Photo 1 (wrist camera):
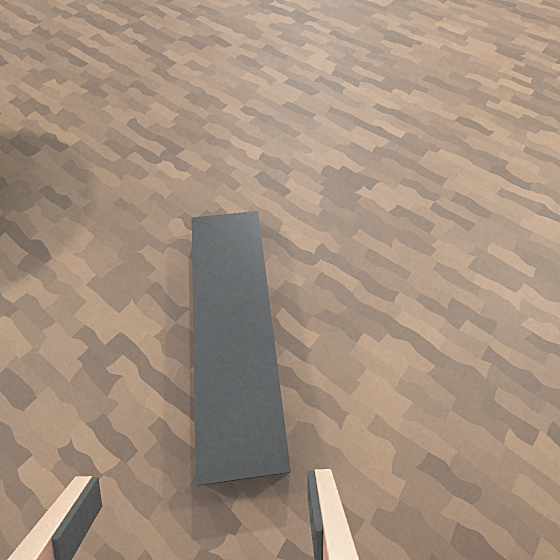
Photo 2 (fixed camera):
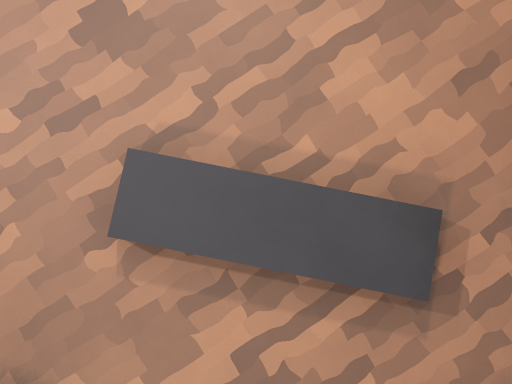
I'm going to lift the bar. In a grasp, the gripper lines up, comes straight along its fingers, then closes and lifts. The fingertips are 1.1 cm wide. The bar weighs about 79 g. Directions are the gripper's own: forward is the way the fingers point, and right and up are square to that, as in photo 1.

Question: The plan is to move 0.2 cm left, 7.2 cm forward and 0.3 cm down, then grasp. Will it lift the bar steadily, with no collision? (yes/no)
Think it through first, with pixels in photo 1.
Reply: Open fingertips: [162, 389] and [290, 385]
Their height above the table: 0.6 cm
Way in: clear.
The fingers overlap it by 1.6 cm from their tips.
Width at the pads: 4.1 cm
Once gripped, the pads press on it head-on.
Weight: about 79 g
Center of mass: [234, 328]
The pads can hold that.
Answer: yes
